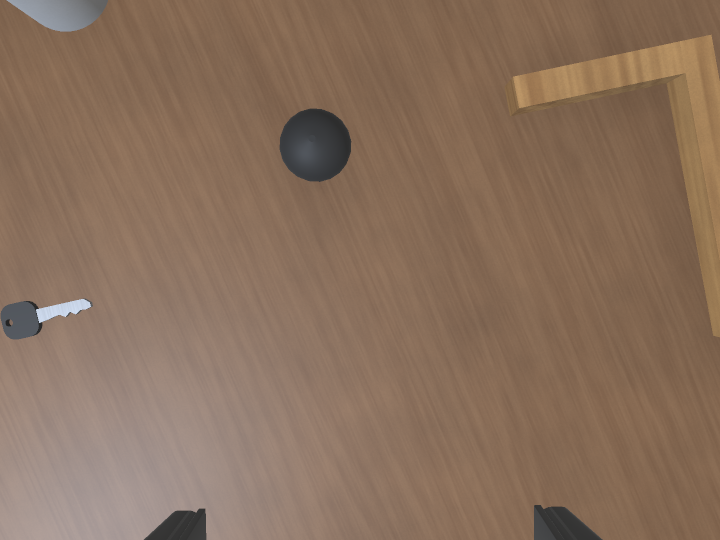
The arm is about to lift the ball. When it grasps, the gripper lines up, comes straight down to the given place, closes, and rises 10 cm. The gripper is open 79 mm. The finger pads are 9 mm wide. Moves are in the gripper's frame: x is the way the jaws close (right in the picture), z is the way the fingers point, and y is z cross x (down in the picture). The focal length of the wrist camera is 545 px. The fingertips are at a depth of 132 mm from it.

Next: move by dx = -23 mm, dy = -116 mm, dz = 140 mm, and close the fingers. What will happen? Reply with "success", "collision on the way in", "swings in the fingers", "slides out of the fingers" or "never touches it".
success

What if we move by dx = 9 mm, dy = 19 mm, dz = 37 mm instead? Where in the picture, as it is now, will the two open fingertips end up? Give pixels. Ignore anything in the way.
(271, 525) and (525, 522)

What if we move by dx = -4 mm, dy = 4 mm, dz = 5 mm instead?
(197, 532) and (512, 529)
